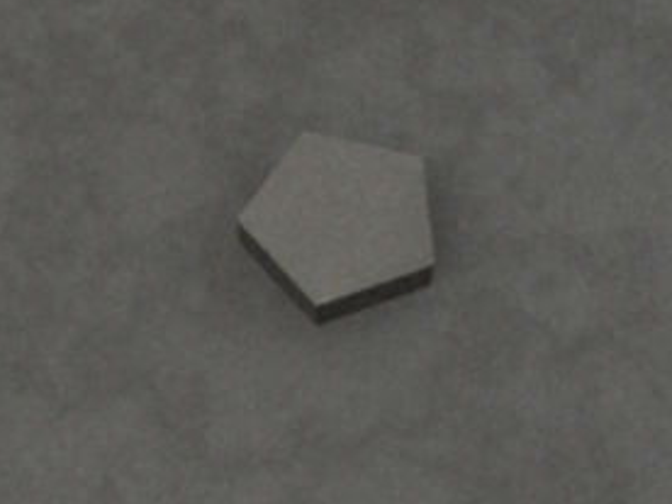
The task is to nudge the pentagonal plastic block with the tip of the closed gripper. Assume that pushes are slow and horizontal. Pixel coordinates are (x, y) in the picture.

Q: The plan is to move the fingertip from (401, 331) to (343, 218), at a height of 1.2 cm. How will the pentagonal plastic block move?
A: It slides along with almost no turn.
